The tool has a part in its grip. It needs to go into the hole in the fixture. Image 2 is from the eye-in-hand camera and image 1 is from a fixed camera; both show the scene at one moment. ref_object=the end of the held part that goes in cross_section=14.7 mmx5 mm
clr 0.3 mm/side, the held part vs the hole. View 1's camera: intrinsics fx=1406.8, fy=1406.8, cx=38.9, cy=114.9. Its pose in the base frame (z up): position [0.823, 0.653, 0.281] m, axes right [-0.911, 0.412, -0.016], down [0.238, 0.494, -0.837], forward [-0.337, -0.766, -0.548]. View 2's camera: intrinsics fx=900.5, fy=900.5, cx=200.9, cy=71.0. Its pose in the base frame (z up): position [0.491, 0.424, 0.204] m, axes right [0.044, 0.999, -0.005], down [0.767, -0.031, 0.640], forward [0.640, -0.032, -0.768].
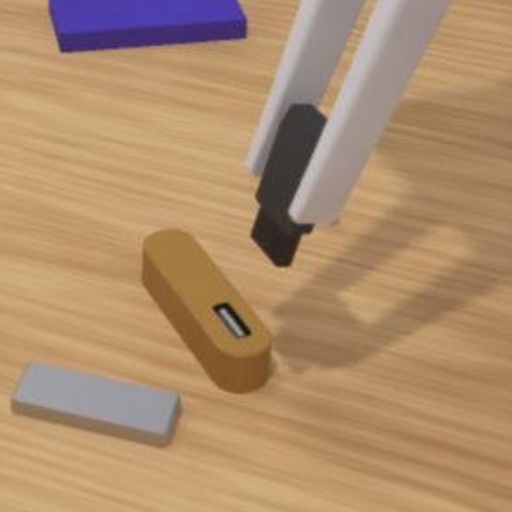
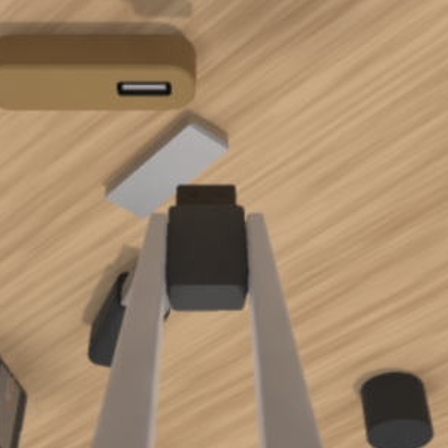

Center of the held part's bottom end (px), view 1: (269,251)
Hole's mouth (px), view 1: (231,320)
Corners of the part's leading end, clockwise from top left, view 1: (247,235), (263,234), (292,267), (276,268)
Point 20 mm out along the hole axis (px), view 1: (236,265)
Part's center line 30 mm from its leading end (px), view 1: (304,152)
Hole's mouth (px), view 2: (144,88)
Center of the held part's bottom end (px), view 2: (206,192)
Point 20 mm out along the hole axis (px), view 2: (140,139)
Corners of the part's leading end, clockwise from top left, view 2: (176,183), (235,183), (235,200), (176,200)
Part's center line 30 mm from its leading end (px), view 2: (207,269)
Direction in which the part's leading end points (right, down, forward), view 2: [0.00, -0.43, 0.90]
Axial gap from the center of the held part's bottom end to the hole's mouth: 37.9 mm
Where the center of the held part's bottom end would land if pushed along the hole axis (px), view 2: (206,91)
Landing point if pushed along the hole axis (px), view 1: (259,359)
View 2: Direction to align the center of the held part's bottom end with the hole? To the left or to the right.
Left
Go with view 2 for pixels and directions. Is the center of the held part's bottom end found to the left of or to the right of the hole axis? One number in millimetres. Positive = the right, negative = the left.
+17.3
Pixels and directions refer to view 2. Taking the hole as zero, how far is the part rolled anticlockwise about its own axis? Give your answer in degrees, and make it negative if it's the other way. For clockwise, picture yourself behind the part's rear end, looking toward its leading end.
0
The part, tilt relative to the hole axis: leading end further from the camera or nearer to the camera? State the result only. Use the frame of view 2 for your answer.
Further
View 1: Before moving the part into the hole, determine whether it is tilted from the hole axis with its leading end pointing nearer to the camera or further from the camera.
Nearer
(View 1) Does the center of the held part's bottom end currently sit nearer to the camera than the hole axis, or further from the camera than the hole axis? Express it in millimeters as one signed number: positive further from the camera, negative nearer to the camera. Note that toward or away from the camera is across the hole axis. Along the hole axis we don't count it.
-15.0
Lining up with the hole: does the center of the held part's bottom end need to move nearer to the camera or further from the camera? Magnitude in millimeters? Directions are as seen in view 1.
Further, 15.0 mm
